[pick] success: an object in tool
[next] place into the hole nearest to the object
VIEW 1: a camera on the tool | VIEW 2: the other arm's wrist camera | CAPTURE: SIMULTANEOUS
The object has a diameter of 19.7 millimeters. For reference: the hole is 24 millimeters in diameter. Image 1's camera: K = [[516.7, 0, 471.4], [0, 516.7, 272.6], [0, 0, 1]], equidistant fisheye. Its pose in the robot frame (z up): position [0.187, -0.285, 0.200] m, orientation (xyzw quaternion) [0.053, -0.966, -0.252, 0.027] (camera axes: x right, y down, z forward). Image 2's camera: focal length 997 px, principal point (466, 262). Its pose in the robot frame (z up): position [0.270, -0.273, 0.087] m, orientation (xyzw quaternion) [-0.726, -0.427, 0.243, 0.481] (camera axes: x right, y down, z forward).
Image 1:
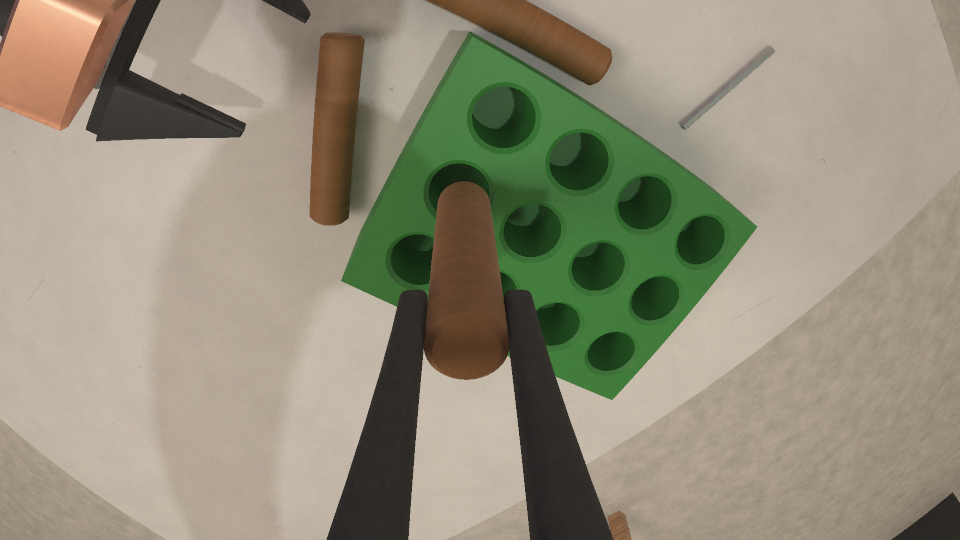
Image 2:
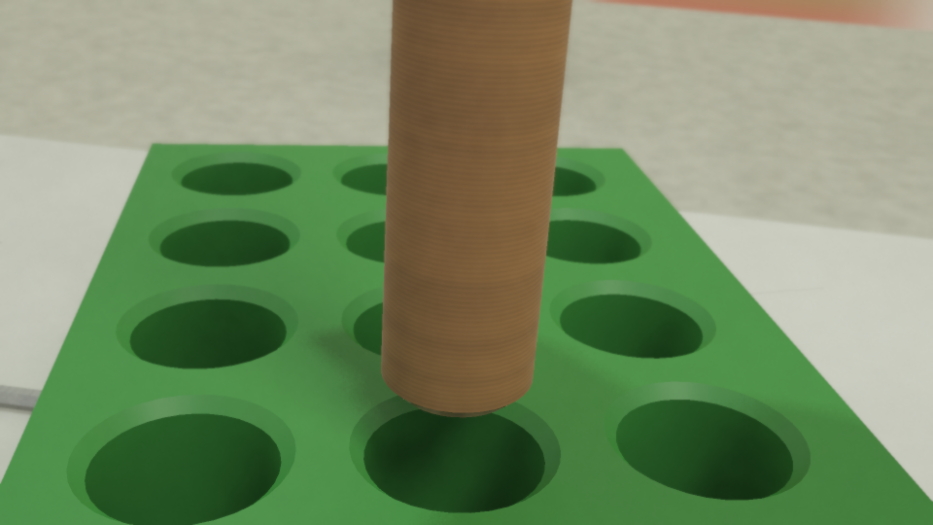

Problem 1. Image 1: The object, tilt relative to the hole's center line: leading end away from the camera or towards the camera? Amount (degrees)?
0°

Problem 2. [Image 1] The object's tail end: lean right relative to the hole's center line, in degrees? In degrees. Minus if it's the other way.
0

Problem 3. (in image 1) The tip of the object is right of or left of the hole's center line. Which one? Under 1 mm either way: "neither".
right

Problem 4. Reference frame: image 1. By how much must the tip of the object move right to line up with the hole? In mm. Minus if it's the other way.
-1.9

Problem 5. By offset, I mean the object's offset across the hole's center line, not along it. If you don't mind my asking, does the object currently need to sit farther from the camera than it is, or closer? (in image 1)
closer

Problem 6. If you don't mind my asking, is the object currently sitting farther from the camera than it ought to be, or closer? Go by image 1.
farther

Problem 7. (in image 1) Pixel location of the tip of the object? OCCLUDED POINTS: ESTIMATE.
(463, 204)

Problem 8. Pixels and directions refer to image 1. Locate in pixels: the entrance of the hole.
(458, 194)

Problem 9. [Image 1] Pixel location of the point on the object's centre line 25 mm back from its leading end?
(464, 232)

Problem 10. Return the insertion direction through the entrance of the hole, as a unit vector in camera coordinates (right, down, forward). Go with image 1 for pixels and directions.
[-0.03, -0.49, 0.87]

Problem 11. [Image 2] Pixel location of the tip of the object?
(456, 383)

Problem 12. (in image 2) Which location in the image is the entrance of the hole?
(455, 444)

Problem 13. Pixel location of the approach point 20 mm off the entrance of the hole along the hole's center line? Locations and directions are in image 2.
(464, 309)

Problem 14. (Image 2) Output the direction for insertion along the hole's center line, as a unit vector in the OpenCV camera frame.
[-0.06, 0.91, 0.42]

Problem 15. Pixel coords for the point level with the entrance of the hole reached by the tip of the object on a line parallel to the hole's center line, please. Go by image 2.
(453, 435)

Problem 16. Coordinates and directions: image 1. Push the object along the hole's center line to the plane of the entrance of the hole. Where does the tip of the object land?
(463, 196)
